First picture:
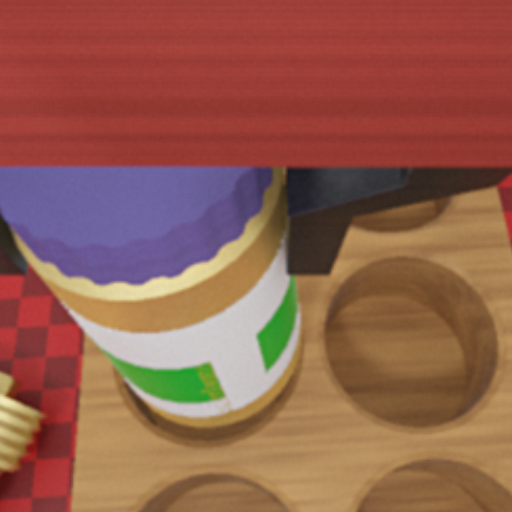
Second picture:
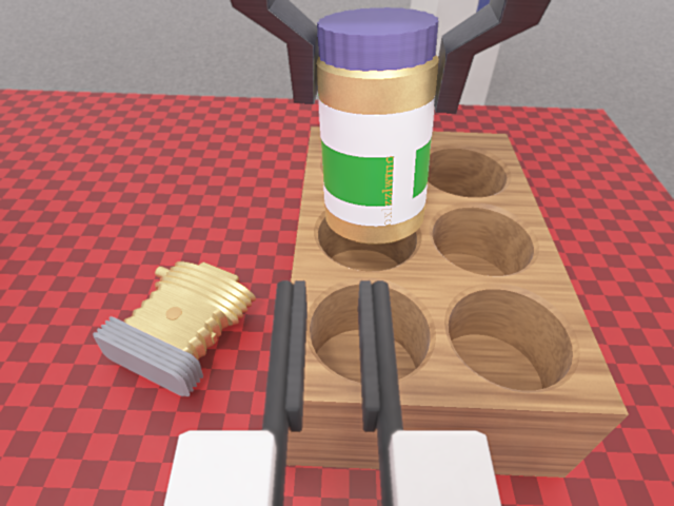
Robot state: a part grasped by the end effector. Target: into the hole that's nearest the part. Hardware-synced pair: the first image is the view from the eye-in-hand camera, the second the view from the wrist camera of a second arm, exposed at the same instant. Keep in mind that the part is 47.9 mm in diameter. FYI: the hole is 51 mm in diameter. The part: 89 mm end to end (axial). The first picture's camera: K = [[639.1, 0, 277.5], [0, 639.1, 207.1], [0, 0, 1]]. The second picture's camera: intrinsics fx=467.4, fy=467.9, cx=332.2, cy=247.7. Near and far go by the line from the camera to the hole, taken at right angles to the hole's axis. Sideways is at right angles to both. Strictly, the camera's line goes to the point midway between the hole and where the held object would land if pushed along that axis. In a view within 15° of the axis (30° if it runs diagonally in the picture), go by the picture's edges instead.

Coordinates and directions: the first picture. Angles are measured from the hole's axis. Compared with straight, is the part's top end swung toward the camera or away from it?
The top end is swung away from the camera.

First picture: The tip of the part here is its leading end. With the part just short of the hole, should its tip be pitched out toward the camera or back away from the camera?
Back away from the camera

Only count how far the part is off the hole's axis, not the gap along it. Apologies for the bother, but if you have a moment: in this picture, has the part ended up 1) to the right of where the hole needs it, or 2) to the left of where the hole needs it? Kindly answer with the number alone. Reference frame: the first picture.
1

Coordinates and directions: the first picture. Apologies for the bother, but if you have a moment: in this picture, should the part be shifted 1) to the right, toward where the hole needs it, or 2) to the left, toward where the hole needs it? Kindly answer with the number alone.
2

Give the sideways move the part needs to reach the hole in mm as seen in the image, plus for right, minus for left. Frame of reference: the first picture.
-2 mm

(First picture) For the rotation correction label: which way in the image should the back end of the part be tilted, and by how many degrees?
Right, 2°

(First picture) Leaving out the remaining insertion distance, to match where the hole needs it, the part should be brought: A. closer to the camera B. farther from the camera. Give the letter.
B

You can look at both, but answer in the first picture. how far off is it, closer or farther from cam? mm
closer, 2 mm
